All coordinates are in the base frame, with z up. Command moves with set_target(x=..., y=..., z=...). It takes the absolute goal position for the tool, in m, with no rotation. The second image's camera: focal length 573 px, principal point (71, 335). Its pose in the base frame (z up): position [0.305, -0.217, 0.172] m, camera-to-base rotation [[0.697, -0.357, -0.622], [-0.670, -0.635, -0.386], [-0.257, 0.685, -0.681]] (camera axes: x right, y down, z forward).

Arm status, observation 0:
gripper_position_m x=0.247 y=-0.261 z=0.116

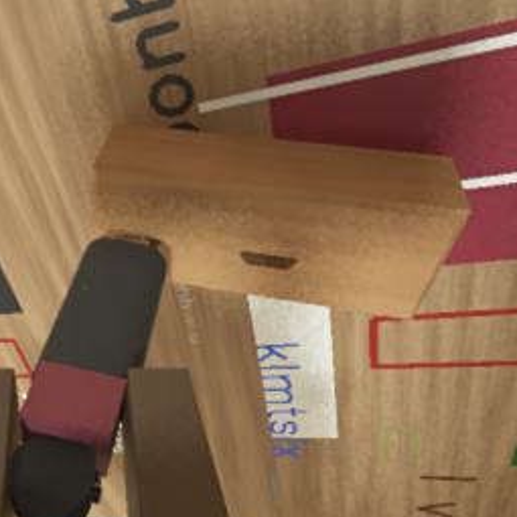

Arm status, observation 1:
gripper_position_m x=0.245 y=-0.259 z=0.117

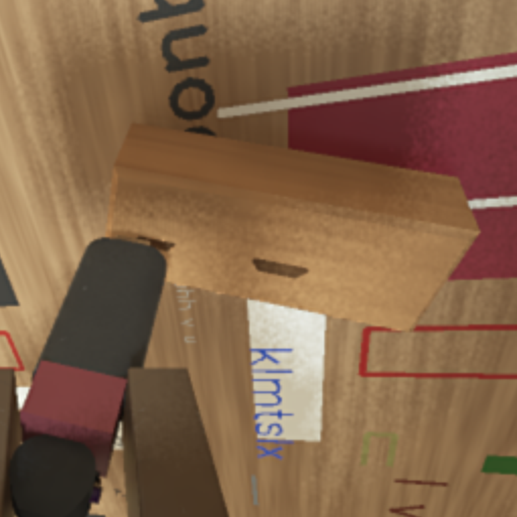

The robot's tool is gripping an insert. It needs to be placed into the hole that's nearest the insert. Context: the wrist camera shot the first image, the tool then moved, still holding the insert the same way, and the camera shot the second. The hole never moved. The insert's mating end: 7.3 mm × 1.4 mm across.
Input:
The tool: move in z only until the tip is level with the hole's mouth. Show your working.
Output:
Now at x=0.245 y=-0.259 z=0.117
Move by x=0.000 y=0.000 z=-0.003
x: 0.245 + 0.000 = 0.245
y: -0.259 + 0.000 = -0.259
z: 0.117 - 0.003 = 0.114
So: set_target(x=0.245, y=-0.259, z=0.114)

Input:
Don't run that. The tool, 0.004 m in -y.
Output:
set_target(x=0.245, y=-0.263, z=0.117)

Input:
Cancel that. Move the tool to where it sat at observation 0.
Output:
set_target(x=0.247, y=-0.261, z=0.116)
